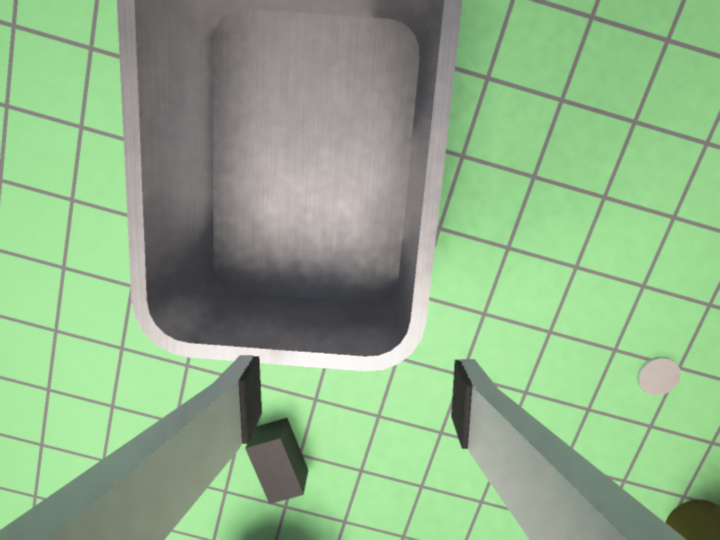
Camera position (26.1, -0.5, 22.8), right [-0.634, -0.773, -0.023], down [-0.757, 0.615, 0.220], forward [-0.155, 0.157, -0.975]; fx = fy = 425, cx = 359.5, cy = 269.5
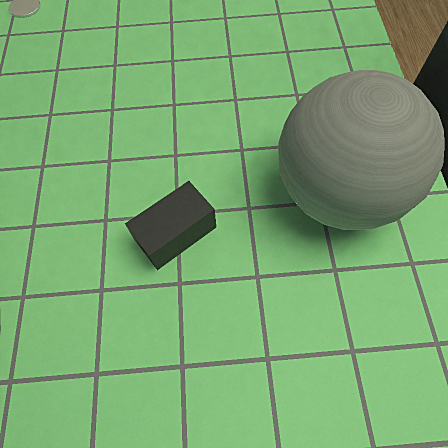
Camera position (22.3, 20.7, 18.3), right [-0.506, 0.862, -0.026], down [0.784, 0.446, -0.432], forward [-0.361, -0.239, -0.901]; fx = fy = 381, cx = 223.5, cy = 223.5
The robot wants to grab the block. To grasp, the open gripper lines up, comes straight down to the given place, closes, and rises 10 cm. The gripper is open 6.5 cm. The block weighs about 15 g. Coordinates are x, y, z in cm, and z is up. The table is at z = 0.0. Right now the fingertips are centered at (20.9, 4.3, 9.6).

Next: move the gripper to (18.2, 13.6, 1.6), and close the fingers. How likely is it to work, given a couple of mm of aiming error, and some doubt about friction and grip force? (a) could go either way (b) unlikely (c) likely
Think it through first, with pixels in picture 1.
Open fingertips: (206, 445) and (320, 447)
Their height above the table: 1.6 cm
Way in: clear.
The fingers overlap it by 0.5 cm from their tips.
Width at the pads: 2.5 cm
Once gripped, the pads press on it head-on.
Weight: about 15 g
Center of mass: (278, 459), 1.2 cm horizontally from the middle of where it's gripped
The pads can hold that.
Answer: c
